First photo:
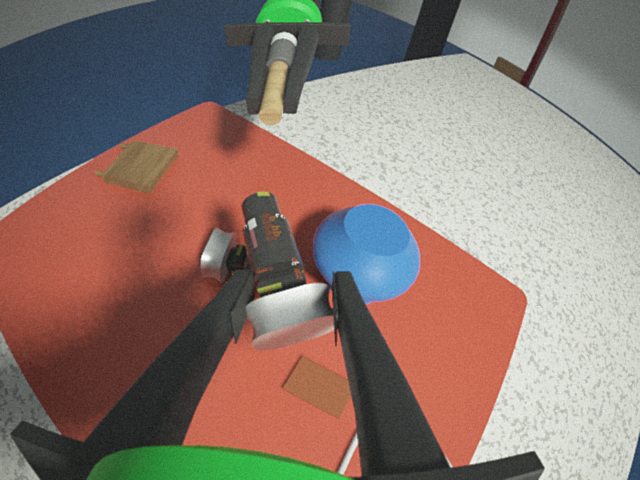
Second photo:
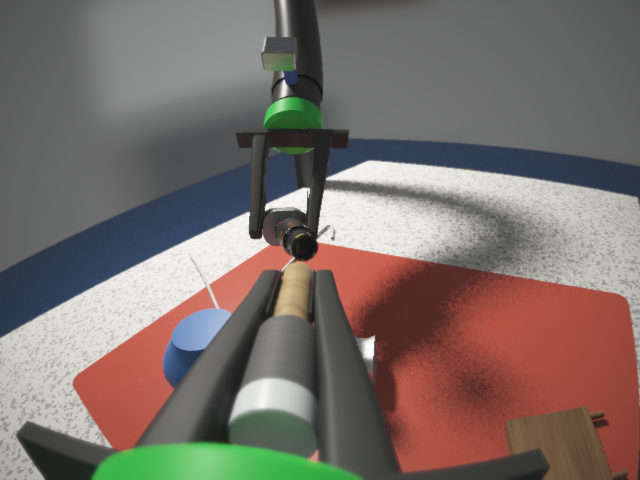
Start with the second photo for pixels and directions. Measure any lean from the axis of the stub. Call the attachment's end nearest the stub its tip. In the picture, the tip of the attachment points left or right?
right
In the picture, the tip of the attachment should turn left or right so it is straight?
left
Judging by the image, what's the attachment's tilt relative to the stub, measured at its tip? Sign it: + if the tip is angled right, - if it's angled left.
18°
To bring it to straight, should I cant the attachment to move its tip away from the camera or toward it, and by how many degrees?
Tip away from the camera, 4°
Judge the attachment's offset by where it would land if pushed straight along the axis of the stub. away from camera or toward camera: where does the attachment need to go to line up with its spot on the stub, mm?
toward camera, 6.1 mm
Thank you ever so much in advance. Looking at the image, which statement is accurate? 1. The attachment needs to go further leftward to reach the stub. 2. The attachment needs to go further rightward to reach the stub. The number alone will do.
1
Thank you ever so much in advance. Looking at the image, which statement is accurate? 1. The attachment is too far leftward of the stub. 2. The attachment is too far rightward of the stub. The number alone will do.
2
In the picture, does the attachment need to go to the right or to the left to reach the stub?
It needs to go to the left.
